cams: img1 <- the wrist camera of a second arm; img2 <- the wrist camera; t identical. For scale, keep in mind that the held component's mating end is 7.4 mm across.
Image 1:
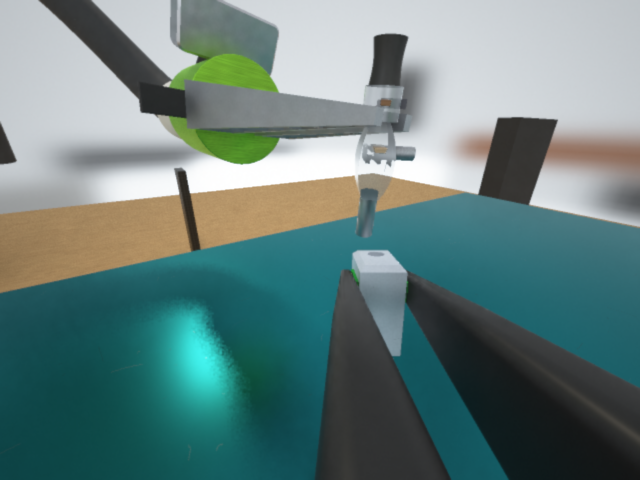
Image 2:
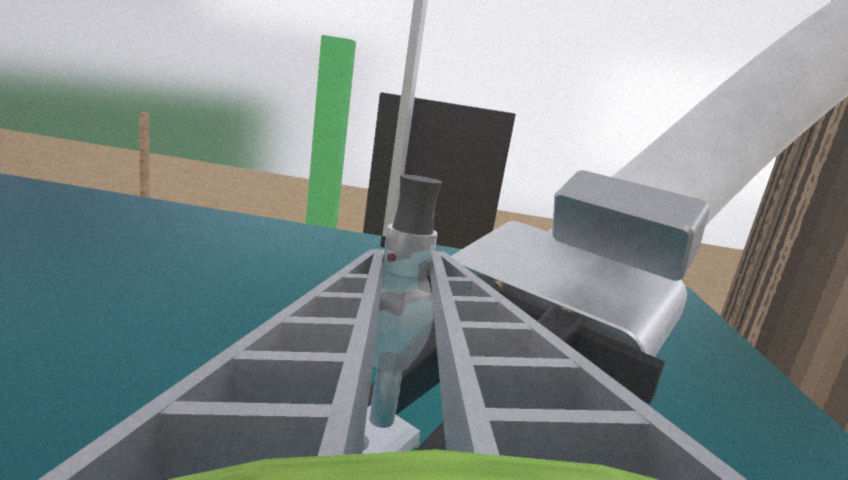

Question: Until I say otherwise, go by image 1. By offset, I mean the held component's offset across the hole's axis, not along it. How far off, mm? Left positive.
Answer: 6.0 mm
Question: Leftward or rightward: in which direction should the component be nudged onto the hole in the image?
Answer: Rightward
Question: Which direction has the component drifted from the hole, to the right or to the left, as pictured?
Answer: It has drifted to the left.
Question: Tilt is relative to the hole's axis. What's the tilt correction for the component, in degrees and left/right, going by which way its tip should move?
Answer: 5° right
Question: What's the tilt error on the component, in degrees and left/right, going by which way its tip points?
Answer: 5° left
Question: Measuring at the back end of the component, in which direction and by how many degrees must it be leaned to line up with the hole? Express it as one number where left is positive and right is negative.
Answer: +5°
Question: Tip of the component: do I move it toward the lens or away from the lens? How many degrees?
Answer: Toward the lens, 12°
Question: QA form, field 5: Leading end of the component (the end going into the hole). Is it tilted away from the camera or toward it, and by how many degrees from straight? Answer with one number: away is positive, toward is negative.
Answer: 12°
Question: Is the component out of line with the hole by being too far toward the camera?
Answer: Yes
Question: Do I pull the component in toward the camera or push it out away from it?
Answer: Push it out away from the camera, 4.8 mm.
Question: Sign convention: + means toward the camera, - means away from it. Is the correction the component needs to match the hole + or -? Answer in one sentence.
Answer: The correction is -.
